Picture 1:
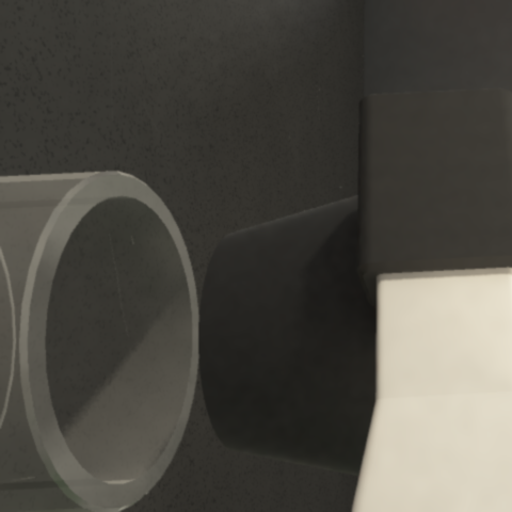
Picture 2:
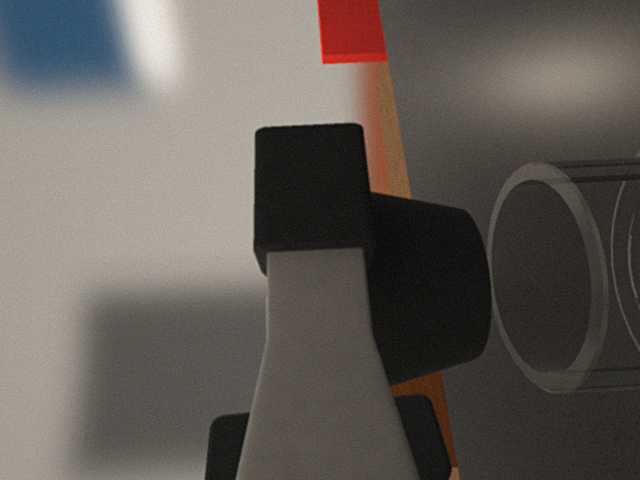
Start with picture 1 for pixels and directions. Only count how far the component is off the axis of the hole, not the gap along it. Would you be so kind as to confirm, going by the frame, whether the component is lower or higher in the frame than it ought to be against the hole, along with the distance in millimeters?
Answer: Lower, 1.0 mm

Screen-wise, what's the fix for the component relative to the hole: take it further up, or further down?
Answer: Take it further up on the screen.
